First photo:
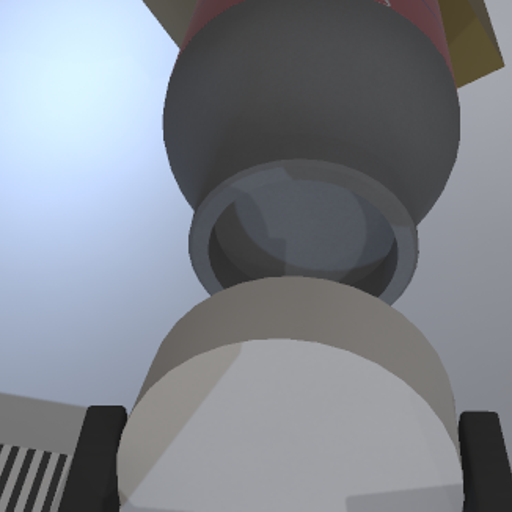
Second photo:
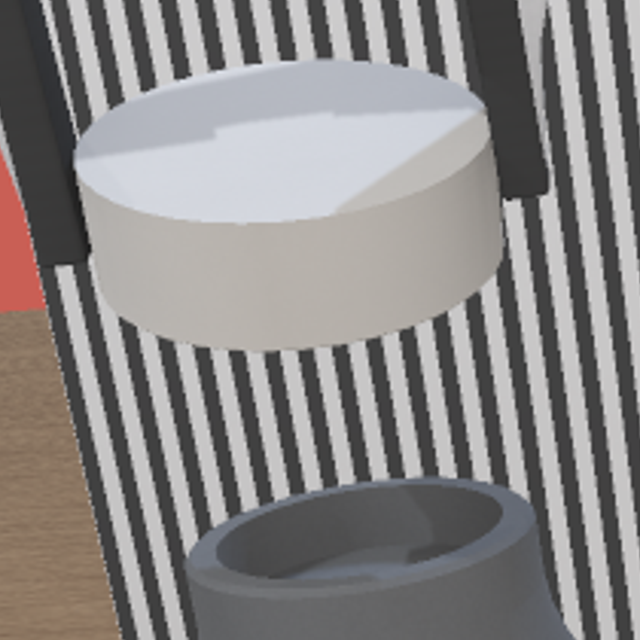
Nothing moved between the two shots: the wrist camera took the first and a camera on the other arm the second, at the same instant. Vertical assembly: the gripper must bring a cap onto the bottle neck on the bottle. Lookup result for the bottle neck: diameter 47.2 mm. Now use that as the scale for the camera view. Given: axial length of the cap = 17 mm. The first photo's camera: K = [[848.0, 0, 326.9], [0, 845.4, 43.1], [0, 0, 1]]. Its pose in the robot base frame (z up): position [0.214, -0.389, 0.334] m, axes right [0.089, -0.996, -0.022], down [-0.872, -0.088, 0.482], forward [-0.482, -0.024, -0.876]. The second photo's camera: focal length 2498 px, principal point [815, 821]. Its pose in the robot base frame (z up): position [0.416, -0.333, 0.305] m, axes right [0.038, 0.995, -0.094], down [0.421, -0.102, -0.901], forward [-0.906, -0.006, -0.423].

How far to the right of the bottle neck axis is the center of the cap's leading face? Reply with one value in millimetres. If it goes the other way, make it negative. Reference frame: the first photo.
1.1
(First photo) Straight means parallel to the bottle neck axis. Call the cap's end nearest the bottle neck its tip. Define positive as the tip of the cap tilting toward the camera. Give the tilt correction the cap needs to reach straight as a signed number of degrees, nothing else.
12.9
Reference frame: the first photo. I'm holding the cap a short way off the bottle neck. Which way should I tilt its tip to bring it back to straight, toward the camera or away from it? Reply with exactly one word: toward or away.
toward
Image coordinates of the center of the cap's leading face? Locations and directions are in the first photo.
[299, 412]
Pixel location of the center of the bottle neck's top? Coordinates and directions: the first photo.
[303, 255]
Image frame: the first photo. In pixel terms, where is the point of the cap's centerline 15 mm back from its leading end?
[288, 481]
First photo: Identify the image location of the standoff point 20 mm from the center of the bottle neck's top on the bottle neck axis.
[297, 331]
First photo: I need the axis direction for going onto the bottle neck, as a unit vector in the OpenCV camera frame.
[0.02, -0.48, 0.88]
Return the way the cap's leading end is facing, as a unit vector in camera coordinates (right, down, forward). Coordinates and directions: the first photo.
[0.07, -0.27, 0.96]
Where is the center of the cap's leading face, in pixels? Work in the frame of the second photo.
[303, 260]
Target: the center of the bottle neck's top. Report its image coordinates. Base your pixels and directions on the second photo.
[360, 529]
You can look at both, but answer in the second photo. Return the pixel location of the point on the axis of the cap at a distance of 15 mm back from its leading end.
[286, 148]
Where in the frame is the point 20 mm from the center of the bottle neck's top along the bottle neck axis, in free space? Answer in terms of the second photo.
[334, 385]
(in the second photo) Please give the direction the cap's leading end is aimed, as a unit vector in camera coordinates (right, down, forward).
[0.02, 0.79, 0.61]
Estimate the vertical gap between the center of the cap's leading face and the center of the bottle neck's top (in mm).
36.4 mm
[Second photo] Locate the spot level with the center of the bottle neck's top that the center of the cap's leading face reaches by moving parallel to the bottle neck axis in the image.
[352, 528]
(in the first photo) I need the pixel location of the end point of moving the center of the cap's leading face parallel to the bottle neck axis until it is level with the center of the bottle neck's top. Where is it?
[308, 258]
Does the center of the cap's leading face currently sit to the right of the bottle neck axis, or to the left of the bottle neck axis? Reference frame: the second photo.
Left
